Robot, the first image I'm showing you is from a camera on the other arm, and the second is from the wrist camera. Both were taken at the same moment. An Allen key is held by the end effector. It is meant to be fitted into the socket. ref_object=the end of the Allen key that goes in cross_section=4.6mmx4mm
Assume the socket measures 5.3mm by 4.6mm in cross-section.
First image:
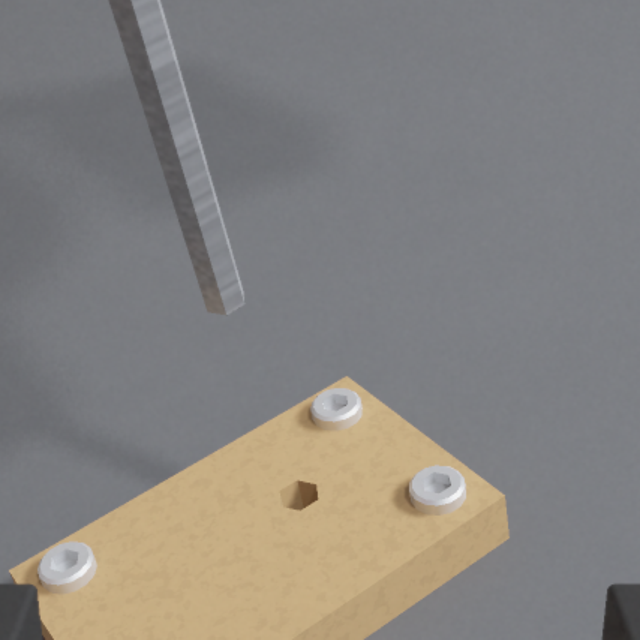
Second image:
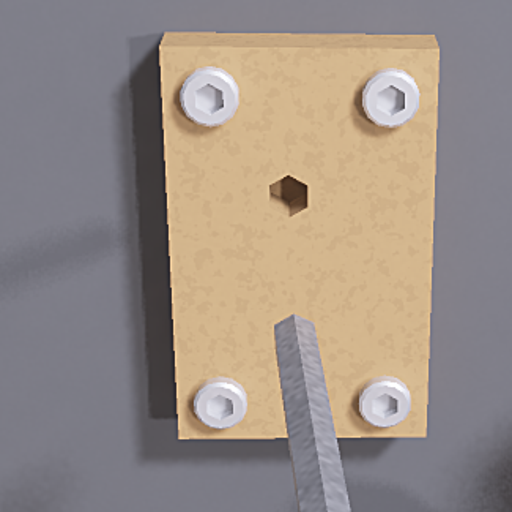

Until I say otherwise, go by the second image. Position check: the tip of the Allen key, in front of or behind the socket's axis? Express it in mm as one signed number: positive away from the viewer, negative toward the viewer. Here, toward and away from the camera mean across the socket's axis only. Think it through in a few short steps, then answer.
The second image: tip at (294, 332), socket at (288, 196)
The first image: tip at (226, 303), socket at (298, 495)
Let g be the gap along the axis, d the offset away from the second image's camera, and s the offset to the right in the second image
s ≈ 1.1 mm
In the second image it looks 13.4 mm out along the axis: 0.33 g + 0.94 d - 0.01 s = 13.4
In the first image it looks 21.0 mm out along the axis: 0.73 g - 0.26 d - 0.63 s = 21.0
Solving: g = 30.9 mm, d = 3.4 mm
Final answer: +3.4

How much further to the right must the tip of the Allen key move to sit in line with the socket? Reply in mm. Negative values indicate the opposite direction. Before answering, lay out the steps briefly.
Tip at (294, 332), socket at (288, 196)
Gap along the axis ≈ 31.0 mm
Pushed straight in, it lands at (296, 224)
Its miss has a component of 8.9 px to the right
Scale that way ≈ 8.45 px/mm
Offset = 8.9 / 8.45 = 1.1 mm
Final answer: -1.1

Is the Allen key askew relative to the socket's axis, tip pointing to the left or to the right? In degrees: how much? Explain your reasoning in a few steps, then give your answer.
Tip at (294, 332)
20 mm back along its center line: (312, 444)
If it were straight, that would be at (291, 429)
The difference has a component of 21.6 px to the right
At about 11.59 px/mm, that's 21.6 / 11.59 = 1.9 mm
Its rear end leans asin(1.9 / 20) = 5° that way, so its tip points to the left
Final answer: 5° left

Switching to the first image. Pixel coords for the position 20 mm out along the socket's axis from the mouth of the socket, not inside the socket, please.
(268, 366)

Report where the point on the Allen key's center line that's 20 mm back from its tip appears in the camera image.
(178, 145)

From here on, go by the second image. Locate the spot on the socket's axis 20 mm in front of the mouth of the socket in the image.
(286, 259)

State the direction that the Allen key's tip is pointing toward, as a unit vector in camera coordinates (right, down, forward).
[-0.15, -0.48, 0.86]

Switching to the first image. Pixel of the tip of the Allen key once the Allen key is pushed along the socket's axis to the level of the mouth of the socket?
(279, 513)
